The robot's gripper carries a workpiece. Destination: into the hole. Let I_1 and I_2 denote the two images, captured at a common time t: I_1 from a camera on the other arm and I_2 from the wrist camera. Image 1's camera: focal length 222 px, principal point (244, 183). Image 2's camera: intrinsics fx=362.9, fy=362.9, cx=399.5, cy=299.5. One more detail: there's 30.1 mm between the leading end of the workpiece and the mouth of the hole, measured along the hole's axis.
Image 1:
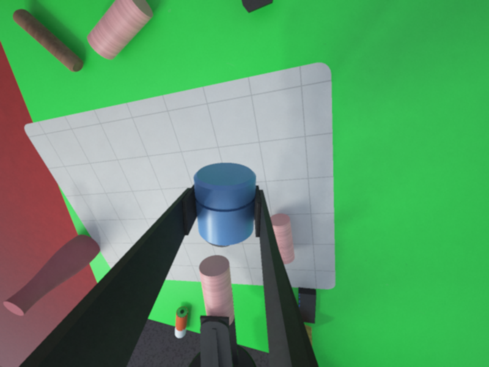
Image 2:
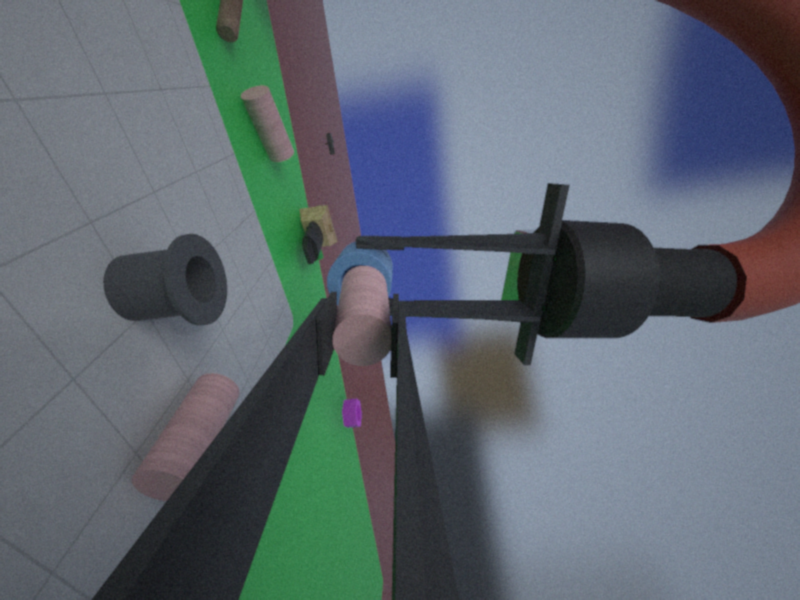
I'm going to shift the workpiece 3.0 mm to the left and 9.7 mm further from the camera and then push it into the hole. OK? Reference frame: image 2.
No. Swing the workpiece's rear end 6 deg to the left and 3 deg nearer to the camera, pivoting on its tip. Then make that move, and slide it straight in.
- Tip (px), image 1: (214, 265)
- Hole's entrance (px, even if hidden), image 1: (226, 226)
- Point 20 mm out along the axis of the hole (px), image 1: (226, 249)
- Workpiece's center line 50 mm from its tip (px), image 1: (220, 314)
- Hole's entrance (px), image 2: (359, 284)
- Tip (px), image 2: (364, 286)
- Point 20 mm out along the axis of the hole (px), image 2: (354, 295)
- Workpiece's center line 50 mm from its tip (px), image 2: (363, 339)
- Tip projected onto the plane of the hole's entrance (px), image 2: (369, 270)
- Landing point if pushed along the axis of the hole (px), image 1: (212, 231)

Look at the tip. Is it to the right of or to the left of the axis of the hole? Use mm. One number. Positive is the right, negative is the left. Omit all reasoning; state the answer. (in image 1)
-9.2

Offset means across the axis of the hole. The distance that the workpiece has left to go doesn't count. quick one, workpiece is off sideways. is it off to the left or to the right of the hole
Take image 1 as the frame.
to the left

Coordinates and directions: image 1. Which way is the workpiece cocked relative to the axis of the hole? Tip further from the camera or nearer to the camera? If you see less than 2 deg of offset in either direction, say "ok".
Further

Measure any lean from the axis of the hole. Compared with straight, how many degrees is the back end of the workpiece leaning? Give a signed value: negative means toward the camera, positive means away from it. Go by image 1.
-6°
